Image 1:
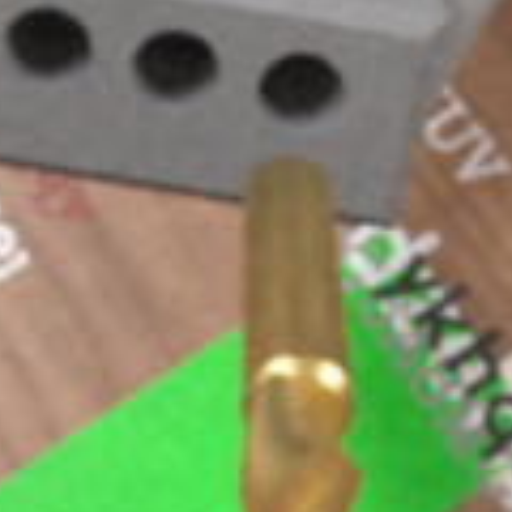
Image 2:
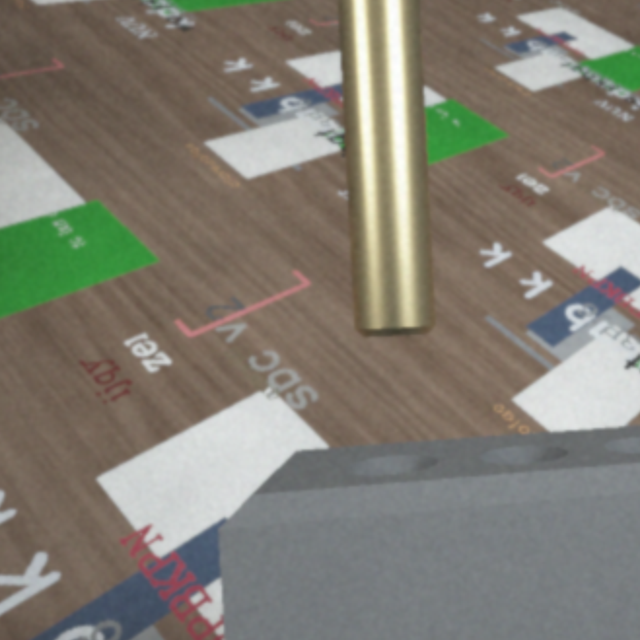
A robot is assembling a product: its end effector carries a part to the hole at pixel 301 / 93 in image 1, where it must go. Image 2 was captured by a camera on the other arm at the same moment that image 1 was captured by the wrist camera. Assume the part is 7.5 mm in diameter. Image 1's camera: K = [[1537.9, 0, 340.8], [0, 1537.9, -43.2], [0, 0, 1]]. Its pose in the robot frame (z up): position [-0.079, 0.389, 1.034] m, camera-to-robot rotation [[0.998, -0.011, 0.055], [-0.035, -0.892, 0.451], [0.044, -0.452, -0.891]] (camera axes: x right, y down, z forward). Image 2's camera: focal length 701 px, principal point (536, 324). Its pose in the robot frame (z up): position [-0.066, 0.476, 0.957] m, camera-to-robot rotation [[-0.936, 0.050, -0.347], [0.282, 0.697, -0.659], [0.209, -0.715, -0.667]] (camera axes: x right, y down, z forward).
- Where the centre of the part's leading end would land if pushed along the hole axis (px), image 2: (402, 454)
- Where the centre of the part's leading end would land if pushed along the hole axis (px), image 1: (284, 137)
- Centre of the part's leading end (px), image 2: (395, 335)

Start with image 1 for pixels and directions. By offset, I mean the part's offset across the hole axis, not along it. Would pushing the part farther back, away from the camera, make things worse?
Yes
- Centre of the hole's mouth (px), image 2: (392, 464)
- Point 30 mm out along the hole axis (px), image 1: (314, 255)
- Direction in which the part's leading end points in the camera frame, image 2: [0.05, 1.00, 0.01]
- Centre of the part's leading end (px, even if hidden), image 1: (287, 192)
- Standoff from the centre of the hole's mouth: 11.1 mm
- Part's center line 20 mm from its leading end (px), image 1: (293, 317)
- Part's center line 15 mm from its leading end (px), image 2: (387, 173)
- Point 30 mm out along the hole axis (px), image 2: (374, 117)
